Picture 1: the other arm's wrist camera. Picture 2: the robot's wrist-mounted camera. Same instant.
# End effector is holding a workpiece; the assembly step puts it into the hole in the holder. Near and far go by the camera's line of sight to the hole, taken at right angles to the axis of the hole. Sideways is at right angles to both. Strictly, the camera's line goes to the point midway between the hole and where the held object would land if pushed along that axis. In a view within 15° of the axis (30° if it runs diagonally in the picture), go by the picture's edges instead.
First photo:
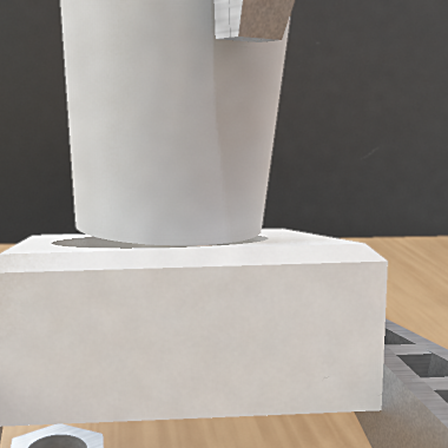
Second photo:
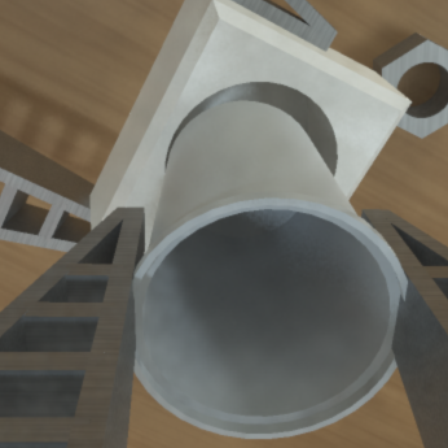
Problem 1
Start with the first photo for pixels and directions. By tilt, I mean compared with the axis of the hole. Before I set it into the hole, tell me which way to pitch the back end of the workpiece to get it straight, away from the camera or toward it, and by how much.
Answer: Away from the camera by 8°

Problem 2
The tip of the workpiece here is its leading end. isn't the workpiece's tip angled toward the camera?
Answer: no

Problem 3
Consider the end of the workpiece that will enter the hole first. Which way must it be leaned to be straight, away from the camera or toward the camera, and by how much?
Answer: Toward the camera, 8°

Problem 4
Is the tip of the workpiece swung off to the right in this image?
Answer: No.

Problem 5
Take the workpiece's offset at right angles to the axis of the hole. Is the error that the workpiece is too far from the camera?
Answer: No

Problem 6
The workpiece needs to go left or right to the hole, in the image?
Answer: Left

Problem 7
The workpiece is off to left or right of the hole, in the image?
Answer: Right

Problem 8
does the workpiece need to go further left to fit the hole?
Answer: yes
